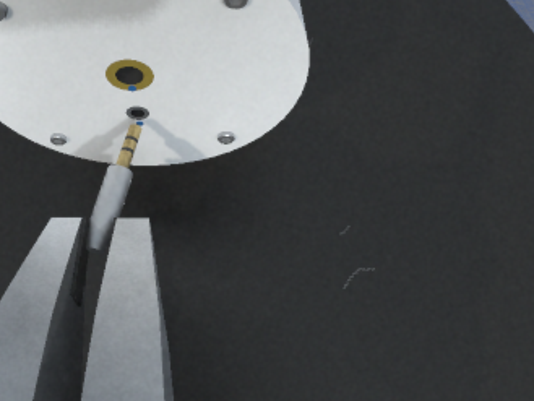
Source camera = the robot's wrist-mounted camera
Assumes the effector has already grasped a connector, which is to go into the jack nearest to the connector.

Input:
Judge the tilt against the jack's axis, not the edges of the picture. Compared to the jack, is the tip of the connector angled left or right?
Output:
Right.
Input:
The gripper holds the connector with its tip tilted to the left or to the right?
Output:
The tip is tilted to the right.
